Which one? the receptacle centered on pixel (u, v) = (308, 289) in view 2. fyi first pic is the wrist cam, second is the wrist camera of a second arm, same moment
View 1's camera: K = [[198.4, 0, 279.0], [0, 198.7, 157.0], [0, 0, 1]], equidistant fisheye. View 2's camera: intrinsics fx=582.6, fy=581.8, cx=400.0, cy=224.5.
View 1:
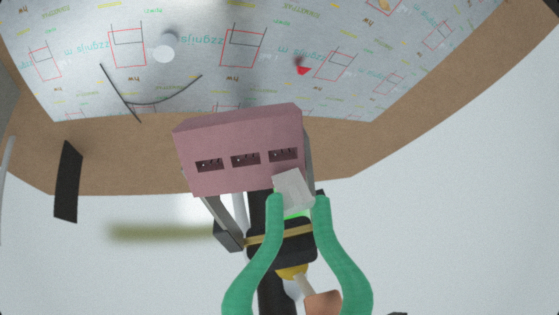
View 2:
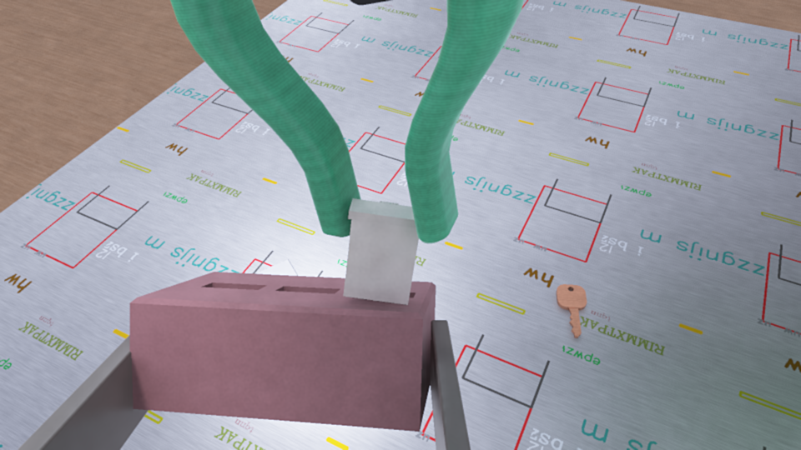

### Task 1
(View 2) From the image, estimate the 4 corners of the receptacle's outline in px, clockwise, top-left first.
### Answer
(274, 290), (283, 286), (340, 288), (334, 293)
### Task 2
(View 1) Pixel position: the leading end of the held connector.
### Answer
(285, 175)
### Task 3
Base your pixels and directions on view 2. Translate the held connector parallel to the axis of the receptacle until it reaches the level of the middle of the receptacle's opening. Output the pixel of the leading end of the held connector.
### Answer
(376, 302)
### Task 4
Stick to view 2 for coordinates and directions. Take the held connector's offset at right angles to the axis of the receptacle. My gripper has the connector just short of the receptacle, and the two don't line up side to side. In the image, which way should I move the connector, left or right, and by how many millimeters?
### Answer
Left, 17.4 mm
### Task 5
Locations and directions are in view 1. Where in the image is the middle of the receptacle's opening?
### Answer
(245, 160)
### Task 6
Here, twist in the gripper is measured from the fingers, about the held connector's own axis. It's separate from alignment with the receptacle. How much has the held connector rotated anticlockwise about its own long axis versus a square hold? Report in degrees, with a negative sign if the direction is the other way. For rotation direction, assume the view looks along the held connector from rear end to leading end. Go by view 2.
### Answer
20
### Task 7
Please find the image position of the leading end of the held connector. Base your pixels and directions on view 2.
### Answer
(376, 294)
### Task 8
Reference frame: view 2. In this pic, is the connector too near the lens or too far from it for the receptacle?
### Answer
Too near
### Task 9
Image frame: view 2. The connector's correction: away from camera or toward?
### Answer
Away from the camera.
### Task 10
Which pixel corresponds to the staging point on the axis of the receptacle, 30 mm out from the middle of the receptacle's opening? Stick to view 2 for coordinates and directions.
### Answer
(310, 178)
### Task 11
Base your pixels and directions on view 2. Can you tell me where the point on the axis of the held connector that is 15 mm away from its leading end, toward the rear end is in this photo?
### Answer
(384, 240)
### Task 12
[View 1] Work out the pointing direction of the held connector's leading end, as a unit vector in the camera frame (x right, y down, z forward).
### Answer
[-0.30, -0.68, 0.67]
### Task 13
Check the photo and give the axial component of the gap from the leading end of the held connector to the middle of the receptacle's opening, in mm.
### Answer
2.1
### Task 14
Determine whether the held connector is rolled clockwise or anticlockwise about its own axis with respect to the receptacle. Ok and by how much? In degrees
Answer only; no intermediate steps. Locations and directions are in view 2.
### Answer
7 degrees anticlockwise
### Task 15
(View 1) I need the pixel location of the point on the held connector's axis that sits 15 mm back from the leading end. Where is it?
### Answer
(294, 196)
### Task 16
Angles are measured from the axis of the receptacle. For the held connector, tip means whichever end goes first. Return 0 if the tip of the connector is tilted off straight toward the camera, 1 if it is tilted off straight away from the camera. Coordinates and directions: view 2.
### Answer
1
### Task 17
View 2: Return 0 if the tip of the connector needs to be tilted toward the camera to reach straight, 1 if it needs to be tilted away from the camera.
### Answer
0
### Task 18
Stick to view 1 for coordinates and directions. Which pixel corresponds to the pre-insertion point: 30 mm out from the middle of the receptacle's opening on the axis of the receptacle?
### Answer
(243, 192)
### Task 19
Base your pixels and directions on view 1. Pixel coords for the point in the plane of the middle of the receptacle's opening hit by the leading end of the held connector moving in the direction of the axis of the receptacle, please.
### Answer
(284, 173)
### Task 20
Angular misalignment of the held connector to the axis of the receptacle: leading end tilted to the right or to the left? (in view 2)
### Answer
left
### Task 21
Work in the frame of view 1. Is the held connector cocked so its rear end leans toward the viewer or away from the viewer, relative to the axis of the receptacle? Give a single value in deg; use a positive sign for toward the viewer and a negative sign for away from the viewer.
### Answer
-20
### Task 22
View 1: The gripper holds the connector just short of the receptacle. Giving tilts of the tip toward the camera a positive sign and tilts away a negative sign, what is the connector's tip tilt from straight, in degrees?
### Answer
+20°
